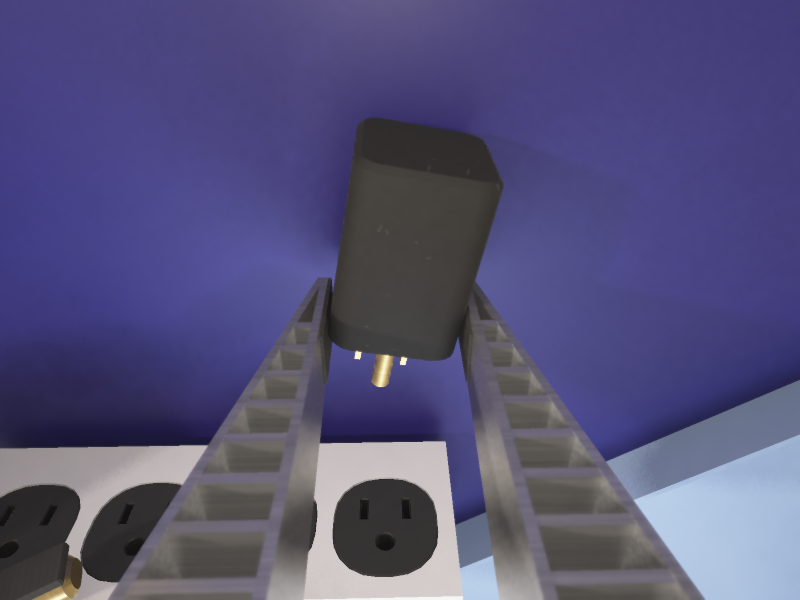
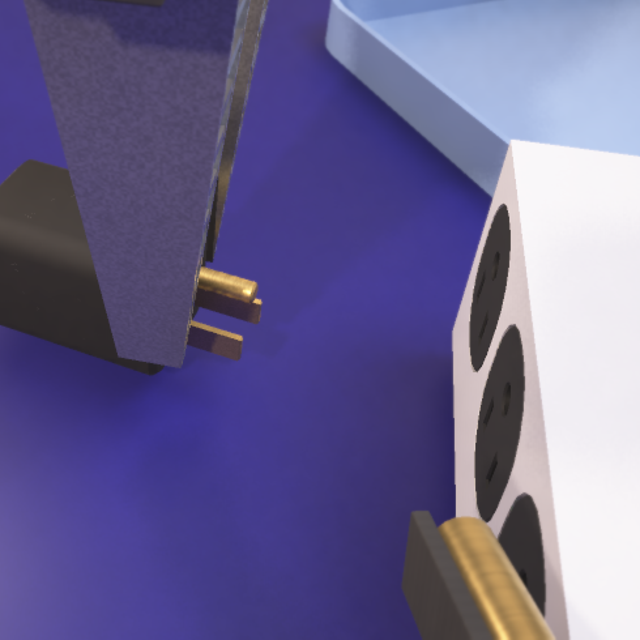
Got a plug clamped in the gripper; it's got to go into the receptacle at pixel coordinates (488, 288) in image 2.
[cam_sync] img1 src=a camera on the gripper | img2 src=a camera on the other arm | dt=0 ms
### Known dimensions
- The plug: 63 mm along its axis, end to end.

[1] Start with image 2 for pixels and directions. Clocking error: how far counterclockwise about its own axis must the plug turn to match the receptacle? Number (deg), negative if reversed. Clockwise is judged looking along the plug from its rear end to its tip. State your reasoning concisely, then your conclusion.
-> Across its tip, its midline runs from (249,340) to (256,285)
Matched to the receptacle, that would run from (249,340) to (256,285)
So it's rolled about 0°
=> 0

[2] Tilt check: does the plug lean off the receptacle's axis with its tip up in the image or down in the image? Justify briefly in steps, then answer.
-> Tip at (252,313)
50 mm back along its center line: (51,252)
If it were straight, that would be at (35,276)
The difference has a component of 26.2 px up in the image
At about 4.34 px/mm, that's 26.2 / 4.34 = 6.0 mm
Its rear end leans asin(6.0 / 50) = 7° that way, so its tip points down in the image
=> Down

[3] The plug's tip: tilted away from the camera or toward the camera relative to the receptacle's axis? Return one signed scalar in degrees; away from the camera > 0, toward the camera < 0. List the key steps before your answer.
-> If it were straight, the plug would be seen about 93° from end-on
It's seen about 101° from end-on
Its rear end leans 101 - 93 = 8° away from the camera, so its tip points toward the camera
=> -8

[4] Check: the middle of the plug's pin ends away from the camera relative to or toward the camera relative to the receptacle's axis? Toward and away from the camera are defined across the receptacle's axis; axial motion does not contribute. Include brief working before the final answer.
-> Image 2: tip at (252,313), receptacle at (488,288)
Image 1: tip at (379,367), receptacle at (385,523)
Let g be the gap along the axis, d the offset away from image 2's camera, and s the offset downward in image 2
s ≈ 13.2 mm
In image 2 it looks 46.9 mm out along the axis: 0.98 g + 0.18 d - 0.01 s = 46.9
In image 1 it looks -0.5 mm across the axis (right is positive): 0.77 d - 0.64 s = -0.5
Solving: g = 46.1 mm, d = 10.3 mm
=> Away
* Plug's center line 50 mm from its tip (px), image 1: (415,202)
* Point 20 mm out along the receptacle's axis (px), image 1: (384,478)
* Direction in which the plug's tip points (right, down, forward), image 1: [-0.18, 0.81, 0.55]
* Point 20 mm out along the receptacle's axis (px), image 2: (386,272)
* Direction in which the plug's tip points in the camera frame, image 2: [0.92, 0.27, -0.29]
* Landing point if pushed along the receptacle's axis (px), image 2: (469,350)
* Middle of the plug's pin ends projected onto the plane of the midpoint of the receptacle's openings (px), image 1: (382,477)
